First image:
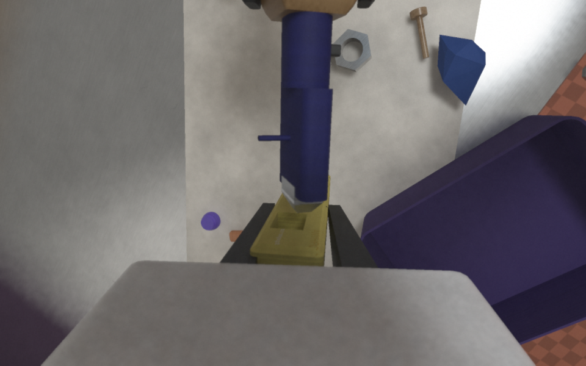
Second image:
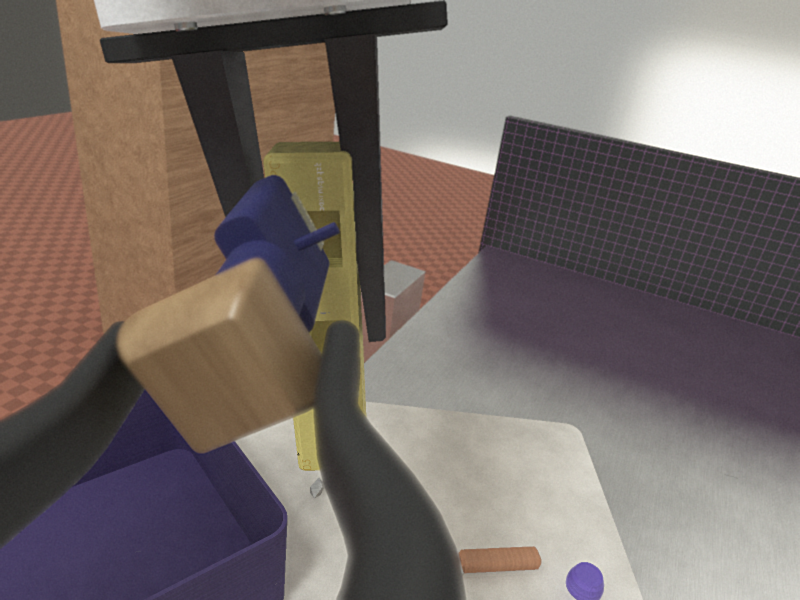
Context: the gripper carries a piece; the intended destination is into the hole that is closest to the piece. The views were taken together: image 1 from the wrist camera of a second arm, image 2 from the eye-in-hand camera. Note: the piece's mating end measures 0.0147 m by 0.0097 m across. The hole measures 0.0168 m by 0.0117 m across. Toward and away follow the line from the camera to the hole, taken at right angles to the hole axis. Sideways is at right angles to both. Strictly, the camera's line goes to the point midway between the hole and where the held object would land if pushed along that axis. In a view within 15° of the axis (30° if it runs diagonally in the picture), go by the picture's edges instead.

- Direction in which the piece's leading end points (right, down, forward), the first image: [-0.02, 0.96, 0.27]
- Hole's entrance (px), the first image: x=289, y=220
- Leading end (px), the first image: x=300, y=208

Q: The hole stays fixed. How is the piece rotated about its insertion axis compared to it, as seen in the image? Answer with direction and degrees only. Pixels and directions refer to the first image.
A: counterclockwise 24.3 degrees
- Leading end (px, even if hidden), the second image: x=295, y=220
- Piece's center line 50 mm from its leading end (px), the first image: x=305, y=51
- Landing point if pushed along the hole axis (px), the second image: x=299, y=210

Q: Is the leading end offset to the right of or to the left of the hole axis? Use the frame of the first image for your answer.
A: Right

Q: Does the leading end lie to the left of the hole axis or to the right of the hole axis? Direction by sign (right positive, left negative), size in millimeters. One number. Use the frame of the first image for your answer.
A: 3.9
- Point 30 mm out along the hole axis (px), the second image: x=305, y=286
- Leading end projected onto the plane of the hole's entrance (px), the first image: x=300, y=230

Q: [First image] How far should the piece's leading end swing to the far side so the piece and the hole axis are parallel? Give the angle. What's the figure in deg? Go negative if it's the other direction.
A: -1.1

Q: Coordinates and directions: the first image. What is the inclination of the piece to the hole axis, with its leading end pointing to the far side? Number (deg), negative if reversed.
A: 1.1
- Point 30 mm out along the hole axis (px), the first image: x=291, y=139
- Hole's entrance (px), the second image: x=320, y=239

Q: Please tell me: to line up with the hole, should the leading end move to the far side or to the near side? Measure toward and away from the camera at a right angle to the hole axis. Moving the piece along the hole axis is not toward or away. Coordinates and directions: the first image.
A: Far side

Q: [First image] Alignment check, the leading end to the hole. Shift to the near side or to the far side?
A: Far side

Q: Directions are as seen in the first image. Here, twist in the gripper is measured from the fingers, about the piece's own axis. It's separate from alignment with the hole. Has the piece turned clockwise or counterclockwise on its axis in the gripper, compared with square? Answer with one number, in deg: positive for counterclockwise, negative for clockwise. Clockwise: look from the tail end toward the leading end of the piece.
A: 25.0
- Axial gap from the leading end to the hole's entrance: 7.7 mm
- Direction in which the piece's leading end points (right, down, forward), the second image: [-0.01, -0.43, 0.90]

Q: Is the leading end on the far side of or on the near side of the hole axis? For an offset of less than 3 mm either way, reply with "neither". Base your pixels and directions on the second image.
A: Near side

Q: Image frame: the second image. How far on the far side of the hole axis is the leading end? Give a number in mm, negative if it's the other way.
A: -5.9
